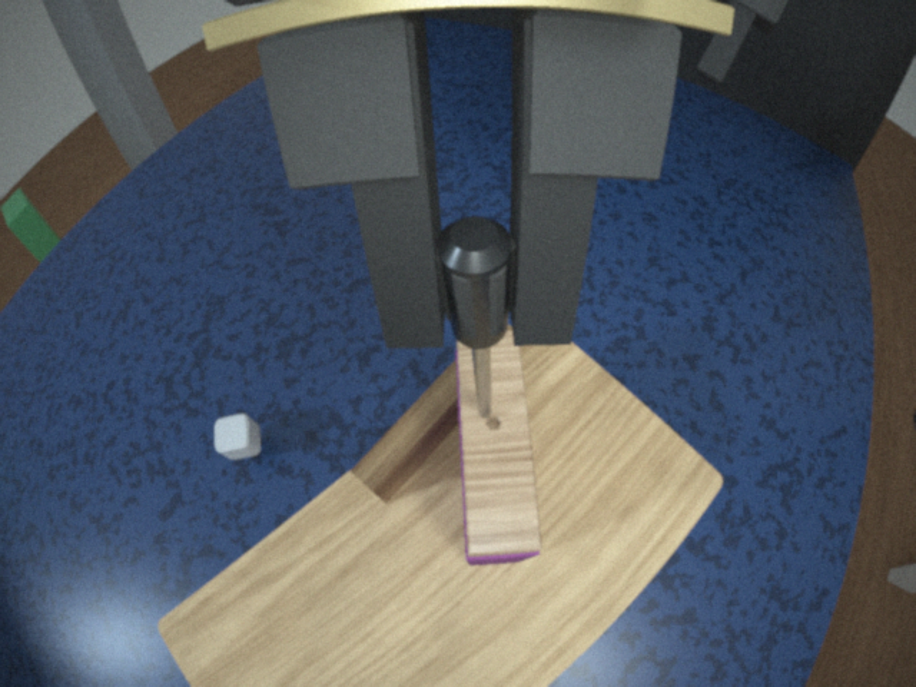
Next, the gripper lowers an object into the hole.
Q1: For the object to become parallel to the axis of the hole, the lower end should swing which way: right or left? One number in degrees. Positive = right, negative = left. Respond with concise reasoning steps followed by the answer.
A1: Lower end at (484, 413)
50 mm back along its center line: (482, 370)
If it were straight, that would be at (486, 360)
The difference has a component of 3.5 px left
At about 2.91 px/mm, that's 3.5 / 2.91 = 1.2 mm
Its tail end leans asin(1.2 / 50) = 1° that way, so its lower end points right
Answer: -1
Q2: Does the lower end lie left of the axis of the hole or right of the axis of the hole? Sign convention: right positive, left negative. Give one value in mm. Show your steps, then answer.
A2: Lower end at (484, 413), hole at (494, 422)
Gap along the axis ≈ 0.3 mm
Pushed straight in, it lands at (484, 413)
Its miss has a component of 9.6 px left
Scale that way ≈ 2.24 px/mm
Offset = 9.6 / 2.24 = 4.3 mm
Answer: -4.3
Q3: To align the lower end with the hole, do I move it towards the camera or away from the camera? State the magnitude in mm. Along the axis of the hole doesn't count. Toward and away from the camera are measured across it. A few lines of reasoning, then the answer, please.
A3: Lower end at (484, 413), hole at (494, 422)
Gap along the axis ≈ 0.3 mm
Pushed straight in, it lands at (484, 413)
Its miss has a component of 8.4 px away from the camera
Scale that way ≈ 2.09 px/mm
Offset = 8.4 / 2.09 = 4.0 mm
Answer: Towards, 4.0 mm
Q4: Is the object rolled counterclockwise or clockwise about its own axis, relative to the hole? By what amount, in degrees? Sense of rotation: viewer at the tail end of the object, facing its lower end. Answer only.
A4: Clockwise, 3°
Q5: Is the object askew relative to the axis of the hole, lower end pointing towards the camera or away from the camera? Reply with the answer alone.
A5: Away
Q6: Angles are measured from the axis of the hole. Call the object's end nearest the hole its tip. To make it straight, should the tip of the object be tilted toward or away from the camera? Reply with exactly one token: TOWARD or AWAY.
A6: TOWARD
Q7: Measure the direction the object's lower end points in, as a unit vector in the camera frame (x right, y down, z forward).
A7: [0.07, 0.44, 0.89]
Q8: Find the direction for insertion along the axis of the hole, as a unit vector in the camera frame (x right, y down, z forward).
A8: [0.04, 0.51, 0.86]
